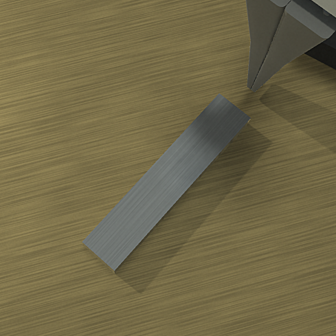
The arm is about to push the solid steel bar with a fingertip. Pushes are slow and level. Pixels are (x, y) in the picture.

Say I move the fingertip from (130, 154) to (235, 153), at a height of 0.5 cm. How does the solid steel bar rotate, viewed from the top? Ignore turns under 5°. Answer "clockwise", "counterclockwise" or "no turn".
clockwise
